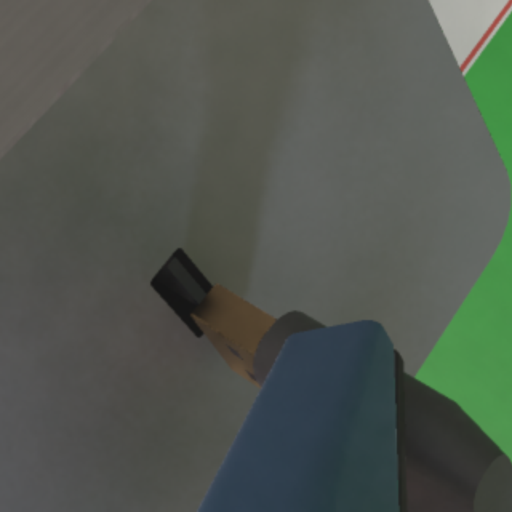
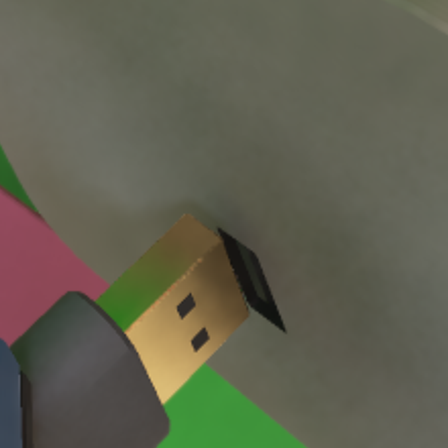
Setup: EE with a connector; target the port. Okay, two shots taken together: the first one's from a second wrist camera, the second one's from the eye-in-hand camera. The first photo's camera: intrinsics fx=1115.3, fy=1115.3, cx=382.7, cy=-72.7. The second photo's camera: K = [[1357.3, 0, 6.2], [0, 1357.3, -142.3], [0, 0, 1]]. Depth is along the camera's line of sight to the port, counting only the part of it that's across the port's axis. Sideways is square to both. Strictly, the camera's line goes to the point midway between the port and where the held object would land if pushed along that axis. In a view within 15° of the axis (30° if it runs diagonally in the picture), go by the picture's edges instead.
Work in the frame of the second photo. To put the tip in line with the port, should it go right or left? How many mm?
3 mm right

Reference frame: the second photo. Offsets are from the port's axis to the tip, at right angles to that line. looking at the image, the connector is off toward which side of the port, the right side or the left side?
the left side

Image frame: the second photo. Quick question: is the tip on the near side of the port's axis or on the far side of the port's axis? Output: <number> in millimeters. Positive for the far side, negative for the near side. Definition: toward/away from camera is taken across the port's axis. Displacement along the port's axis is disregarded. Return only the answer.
-4

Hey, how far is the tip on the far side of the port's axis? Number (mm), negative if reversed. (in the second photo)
-4

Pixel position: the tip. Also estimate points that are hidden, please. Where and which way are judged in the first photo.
x=223, y=326

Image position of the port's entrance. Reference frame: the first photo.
x=189, y=293

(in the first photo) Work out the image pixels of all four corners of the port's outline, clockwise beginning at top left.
x=179, y=245, x=227, y=303, x=199, y=339, x=148, y=283

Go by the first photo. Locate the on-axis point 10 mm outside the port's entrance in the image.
x=249, y=331

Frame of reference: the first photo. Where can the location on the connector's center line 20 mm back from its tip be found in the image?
x=351, y=408

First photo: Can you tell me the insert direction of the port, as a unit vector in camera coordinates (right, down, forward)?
[-0.75, -0.19, 0.63]

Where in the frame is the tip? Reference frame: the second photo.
x=219, y=263

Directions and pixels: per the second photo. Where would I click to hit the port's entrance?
x=252, y=280

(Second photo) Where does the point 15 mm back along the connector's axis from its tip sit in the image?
x=98, y=384

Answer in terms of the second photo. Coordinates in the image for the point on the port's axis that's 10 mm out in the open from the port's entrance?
x=176, y=358

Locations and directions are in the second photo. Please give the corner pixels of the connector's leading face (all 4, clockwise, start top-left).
x=186, y=210, x=223, y=237, x=252, y=315, x=216, y=287

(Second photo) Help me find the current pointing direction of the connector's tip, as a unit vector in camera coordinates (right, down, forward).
[0.74, -0.58, 0.35]

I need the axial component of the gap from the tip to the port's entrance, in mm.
2

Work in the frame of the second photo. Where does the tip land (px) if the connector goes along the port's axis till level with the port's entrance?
x=238, y=245

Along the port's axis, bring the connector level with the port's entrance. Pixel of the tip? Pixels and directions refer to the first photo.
x=210, y=317
